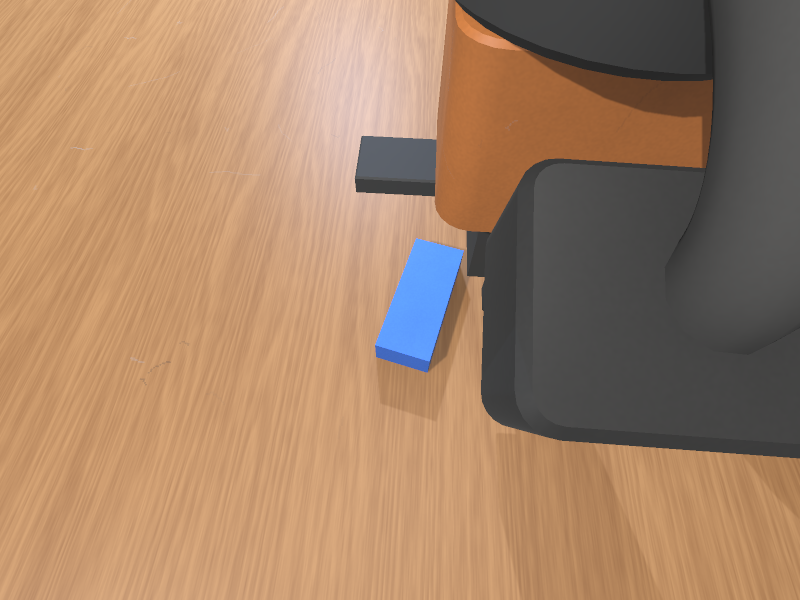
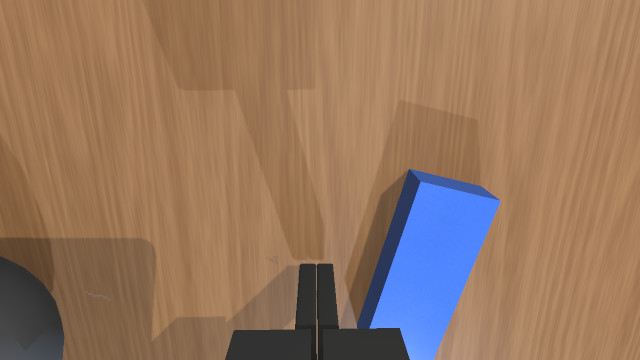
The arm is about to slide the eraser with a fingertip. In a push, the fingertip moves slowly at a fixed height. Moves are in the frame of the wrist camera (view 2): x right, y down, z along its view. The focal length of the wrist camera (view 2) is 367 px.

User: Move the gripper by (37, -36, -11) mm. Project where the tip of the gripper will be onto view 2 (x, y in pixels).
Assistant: (459, 151)

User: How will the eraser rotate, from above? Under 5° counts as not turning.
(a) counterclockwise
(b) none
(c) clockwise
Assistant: c
